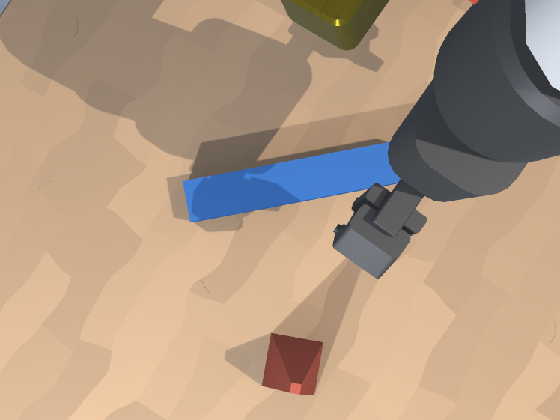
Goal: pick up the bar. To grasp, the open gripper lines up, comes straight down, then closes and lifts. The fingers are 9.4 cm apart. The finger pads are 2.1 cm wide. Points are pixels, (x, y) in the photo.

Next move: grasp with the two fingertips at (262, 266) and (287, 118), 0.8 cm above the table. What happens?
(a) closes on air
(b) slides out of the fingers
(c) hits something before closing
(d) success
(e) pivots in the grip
d
